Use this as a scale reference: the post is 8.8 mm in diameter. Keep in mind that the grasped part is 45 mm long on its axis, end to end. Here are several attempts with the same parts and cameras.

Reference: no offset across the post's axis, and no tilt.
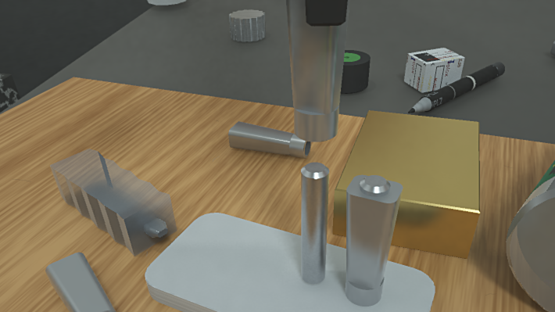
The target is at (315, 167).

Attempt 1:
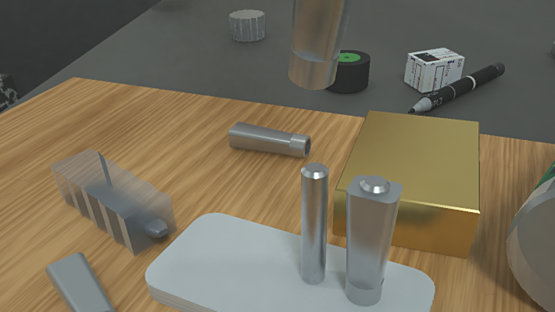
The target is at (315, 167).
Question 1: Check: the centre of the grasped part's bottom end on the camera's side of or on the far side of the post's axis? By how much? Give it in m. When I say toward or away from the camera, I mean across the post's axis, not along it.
0.000 m
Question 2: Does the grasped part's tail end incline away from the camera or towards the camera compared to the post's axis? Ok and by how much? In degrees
Towards, 12 degrees
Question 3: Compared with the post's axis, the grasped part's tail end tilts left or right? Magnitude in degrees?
Right, 7 degrees
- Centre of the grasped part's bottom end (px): (311, 76)
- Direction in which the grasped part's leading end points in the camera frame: [-0.07, 0.65, 0.76]

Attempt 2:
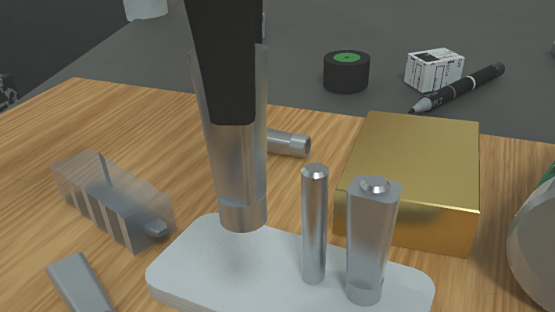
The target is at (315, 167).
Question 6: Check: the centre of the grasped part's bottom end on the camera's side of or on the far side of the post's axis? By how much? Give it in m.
Camera's side, 0.025 m
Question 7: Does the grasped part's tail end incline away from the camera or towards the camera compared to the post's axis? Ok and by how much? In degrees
0 degrees
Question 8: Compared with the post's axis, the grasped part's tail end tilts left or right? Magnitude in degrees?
0 degrees
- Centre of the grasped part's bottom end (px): (243, 218)
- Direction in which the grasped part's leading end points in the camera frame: [0.04, 0.80, 0.60]

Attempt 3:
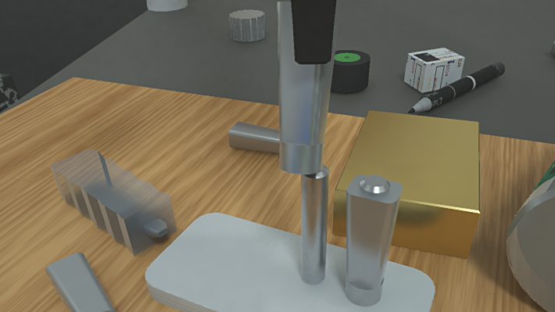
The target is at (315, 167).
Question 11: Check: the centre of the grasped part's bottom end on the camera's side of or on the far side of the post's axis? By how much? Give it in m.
Camera's side, 0.006 m
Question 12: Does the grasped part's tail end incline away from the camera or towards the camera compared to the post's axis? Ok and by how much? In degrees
Away, 16 degrees
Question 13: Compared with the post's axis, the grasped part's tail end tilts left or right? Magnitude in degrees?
Right, 3 degrees
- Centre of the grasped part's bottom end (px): (300, 168)
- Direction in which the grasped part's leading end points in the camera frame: [-0.03, 0.93, 0.36]

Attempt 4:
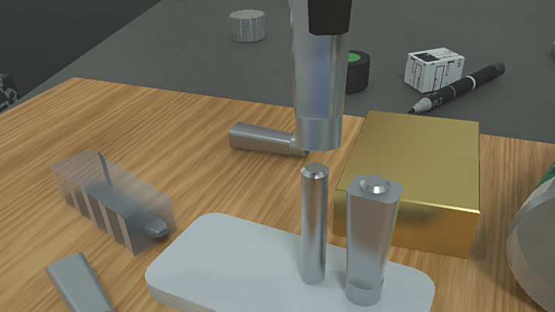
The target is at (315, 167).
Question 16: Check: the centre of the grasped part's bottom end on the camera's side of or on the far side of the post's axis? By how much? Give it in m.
Camera's side, 0.010 m
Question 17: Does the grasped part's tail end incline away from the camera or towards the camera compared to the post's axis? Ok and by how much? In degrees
Away, 13 degrees
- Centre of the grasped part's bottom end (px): (318, 145)
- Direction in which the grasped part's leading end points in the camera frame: [0.02, 0.92, 0.40]

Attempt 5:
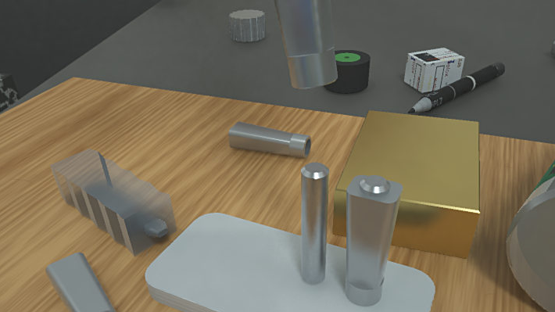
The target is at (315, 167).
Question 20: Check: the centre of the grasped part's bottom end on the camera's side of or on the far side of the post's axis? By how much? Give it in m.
Far side, 0.001 m
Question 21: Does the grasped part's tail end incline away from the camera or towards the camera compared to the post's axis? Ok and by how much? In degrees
Away, 9 degrees
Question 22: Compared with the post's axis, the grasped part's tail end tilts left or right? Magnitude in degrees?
Left, 9 degrees
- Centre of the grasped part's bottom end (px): (314, 82)
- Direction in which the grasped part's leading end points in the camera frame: [0.19, 0.87, 0.45]

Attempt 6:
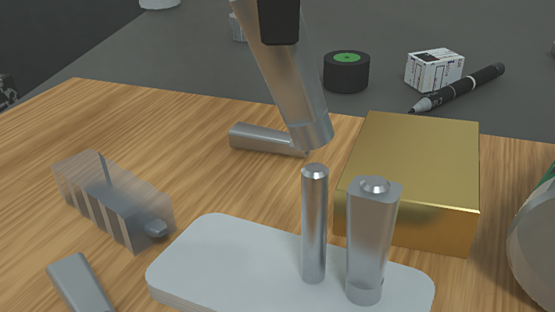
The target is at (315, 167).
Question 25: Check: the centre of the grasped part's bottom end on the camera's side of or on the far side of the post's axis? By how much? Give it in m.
Far side, 0.002 m
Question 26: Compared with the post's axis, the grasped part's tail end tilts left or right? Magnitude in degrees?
Left, 18 degrees
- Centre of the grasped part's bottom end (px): (314, 139)
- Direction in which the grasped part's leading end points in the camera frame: [0.35, 0.76, 0.56]

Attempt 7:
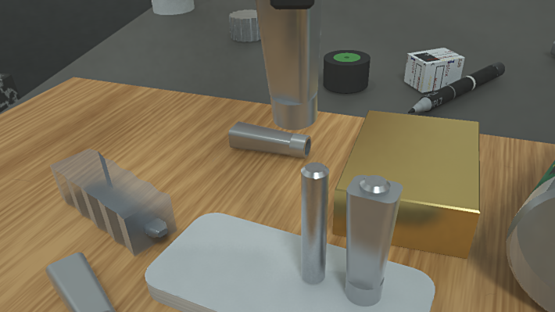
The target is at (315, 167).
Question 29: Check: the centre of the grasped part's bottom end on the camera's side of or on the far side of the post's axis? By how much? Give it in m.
Camera's side, 0.002 m
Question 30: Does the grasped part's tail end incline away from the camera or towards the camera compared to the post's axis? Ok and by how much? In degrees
Towards, 11 degrees
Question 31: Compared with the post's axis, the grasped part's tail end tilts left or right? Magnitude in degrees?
Left, 2 degrees
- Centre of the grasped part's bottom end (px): (294, 116)
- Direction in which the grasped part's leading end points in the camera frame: [0.08, 0.67, 0.74]
